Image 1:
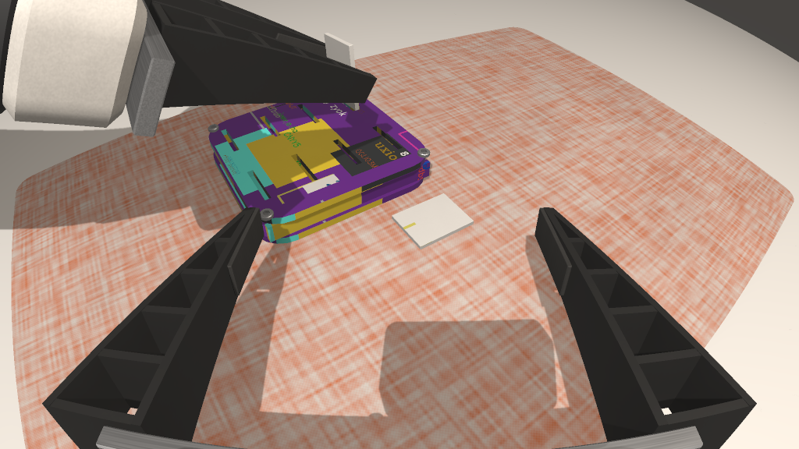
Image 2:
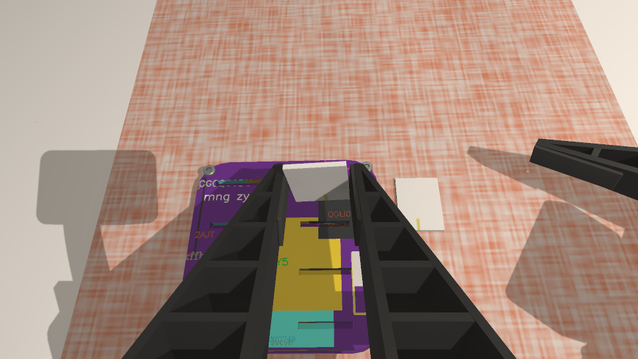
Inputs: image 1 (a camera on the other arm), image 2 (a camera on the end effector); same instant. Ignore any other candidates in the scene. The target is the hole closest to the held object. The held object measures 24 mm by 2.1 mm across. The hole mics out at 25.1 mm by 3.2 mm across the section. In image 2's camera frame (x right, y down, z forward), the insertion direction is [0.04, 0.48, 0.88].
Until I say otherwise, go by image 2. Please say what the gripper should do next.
Tilt the held object's top 4 degrees right and 2 degrees away from the camera, pivoting on its lower end. Then slide it straight in.
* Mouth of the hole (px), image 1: (346, 151)
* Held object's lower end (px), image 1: (344, 101)
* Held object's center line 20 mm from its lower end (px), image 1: (340, 63)
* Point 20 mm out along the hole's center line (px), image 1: (345, 118)
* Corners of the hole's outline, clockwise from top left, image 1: (332, 140), (338, 139), (362, 162), (356, 164)
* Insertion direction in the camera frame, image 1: [-0.04, 0.71, 0.70]
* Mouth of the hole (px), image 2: (324, 223)
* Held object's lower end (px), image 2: (322, 198)
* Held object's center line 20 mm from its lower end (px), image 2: (317, 178)
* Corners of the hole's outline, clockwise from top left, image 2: (300, 221), (349, 220), (349, 226), (300, 227)
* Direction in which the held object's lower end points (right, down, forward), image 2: [0.11, 0.43, 0.89]
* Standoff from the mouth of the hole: 0.030 m
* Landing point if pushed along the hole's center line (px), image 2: (324, 223)
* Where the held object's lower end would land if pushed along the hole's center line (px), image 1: (346, 151)
